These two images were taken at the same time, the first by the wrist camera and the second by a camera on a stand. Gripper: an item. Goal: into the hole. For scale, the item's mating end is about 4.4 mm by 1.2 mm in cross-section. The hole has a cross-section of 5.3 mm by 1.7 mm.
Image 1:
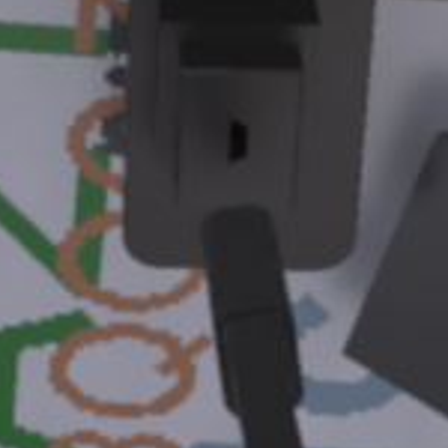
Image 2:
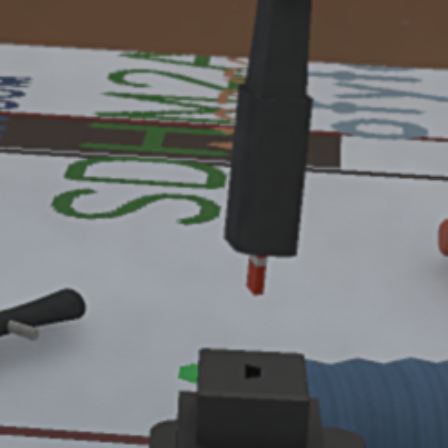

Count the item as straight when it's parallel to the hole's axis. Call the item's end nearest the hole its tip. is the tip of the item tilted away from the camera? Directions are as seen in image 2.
no
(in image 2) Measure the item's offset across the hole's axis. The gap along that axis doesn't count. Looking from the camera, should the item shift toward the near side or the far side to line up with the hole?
Far side
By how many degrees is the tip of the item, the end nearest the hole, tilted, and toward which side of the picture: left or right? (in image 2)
2° to the left
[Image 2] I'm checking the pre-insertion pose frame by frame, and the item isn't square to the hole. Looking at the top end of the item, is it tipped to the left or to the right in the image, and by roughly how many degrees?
To the right, about 2°
